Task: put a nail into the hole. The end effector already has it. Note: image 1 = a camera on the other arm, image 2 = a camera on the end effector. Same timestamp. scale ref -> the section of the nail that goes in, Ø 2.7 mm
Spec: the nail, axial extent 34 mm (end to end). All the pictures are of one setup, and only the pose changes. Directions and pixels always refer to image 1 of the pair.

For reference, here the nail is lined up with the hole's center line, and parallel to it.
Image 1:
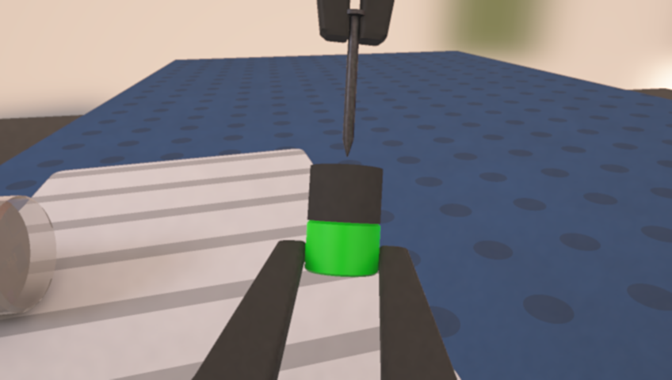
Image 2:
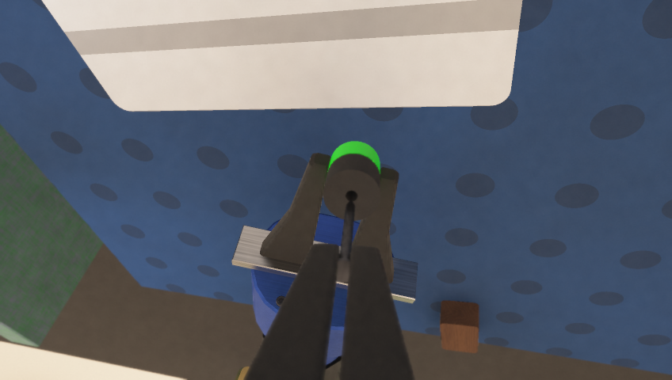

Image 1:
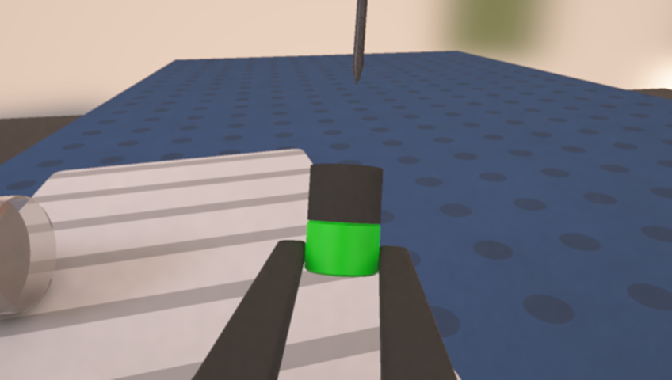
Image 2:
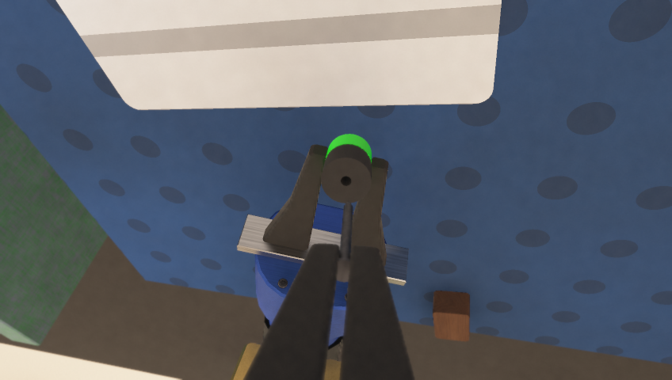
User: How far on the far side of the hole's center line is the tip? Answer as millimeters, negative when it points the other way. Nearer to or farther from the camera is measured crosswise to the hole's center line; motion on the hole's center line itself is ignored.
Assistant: 3.7
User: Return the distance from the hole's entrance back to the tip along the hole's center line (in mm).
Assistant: 20.8
